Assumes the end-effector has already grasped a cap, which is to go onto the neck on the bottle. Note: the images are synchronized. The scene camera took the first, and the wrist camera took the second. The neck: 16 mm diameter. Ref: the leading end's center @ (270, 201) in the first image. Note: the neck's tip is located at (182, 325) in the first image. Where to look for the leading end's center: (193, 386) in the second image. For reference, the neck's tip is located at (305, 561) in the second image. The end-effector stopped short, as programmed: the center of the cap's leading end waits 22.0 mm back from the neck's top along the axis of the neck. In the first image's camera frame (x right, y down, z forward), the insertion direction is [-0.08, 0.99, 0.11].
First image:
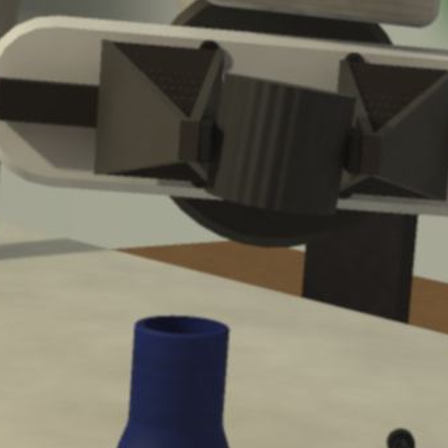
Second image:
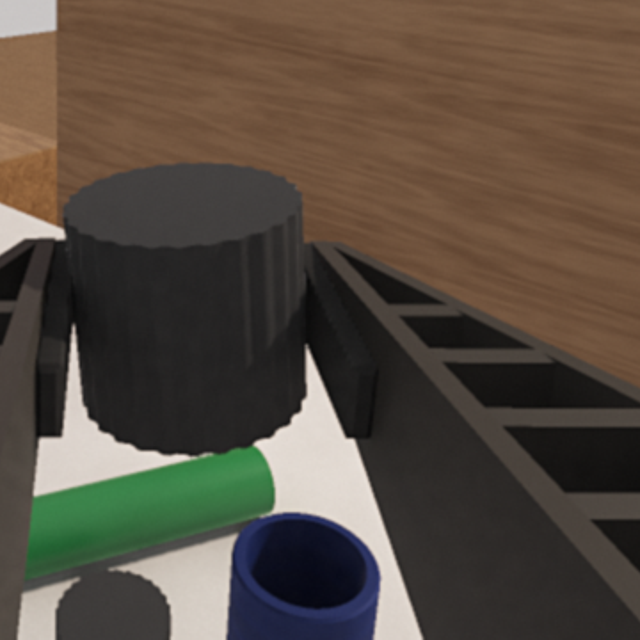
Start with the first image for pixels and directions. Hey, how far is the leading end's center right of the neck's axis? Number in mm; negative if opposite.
13
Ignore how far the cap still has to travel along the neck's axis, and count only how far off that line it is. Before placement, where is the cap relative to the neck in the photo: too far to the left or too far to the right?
It's too far to the right.
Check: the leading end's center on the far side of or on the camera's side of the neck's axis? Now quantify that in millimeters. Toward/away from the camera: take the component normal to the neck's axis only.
far side, 1 mm
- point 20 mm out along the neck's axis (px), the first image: (190, 208)
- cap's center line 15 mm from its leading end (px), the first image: (285, 113)
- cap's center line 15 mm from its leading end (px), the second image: (184, 247)
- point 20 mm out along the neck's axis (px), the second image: (320, 399)
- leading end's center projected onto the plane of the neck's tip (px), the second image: (185, 567)
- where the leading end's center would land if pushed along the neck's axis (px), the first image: (260, 329)
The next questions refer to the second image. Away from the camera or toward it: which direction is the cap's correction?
Away from the camera.
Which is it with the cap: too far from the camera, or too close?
Too close to the camera, 3 mm.
